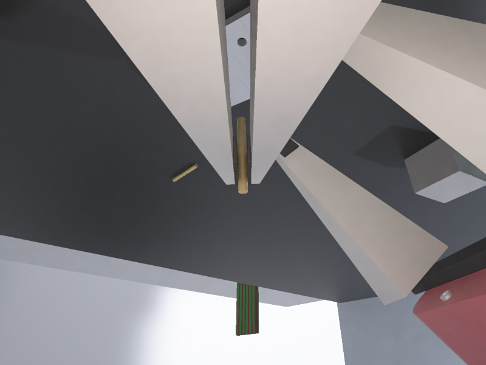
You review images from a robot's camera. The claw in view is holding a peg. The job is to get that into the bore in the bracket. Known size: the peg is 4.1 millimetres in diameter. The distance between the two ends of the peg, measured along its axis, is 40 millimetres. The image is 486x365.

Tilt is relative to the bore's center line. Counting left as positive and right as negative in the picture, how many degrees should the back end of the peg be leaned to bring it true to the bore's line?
2°

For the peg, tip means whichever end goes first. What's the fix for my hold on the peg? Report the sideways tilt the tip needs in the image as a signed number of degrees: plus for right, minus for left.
2°
